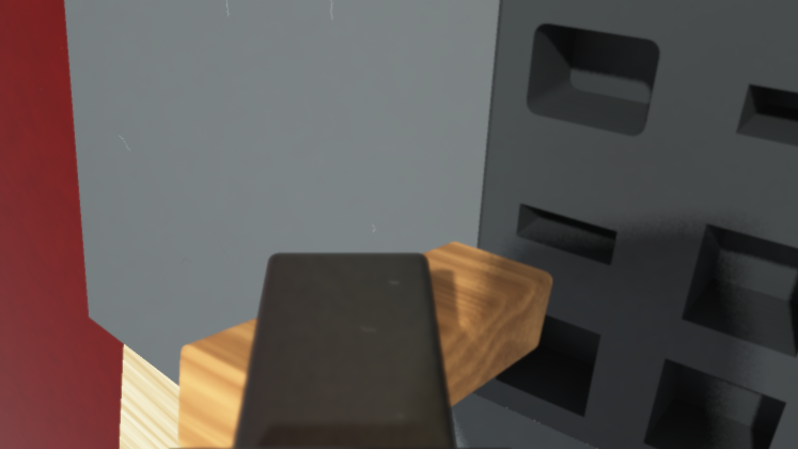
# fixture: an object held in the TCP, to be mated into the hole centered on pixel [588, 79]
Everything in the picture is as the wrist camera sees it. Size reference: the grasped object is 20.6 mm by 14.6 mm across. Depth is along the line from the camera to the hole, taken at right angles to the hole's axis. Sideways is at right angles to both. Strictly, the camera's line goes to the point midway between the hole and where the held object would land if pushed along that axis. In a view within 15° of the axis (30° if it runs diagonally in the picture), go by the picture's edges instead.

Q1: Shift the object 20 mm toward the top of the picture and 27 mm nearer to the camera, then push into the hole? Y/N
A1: No. Tilt the object's back end 7 degrees toward the bottom of the picture and 8 degrees further from the camera, pivoting on its tip. Then make that move, and push it straight in.
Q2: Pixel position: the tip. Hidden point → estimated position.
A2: (493, 293)
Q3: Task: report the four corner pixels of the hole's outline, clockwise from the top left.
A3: (535, 21), (662, 41), (643, 138), (524, 112)
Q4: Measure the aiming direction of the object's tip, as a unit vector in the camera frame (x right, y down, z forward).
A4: [0.60, -0.25, 0.76]
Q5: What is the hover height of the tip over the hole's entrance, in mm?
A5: 20
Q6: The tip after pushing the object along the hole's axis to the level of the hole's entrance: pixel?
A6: (544, 250)
